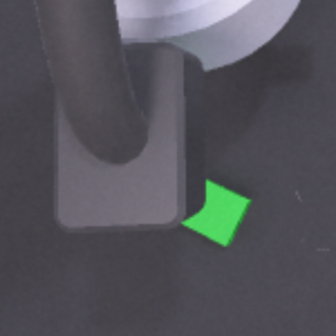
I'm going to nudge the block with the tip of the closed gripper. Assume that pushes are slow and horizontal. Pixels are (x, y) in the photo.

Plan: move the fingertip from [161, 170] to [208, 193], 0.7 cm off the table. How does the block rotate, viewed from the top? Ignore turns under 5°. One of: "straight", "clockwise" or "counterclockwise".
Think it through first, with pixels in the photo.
In the photo, it goes mostly right.
The center of mass is at [216, 211].
The push's line passes above the center of mass.
Pushing right, above the center of mass, turns it clockwise.
Answer: clockwise
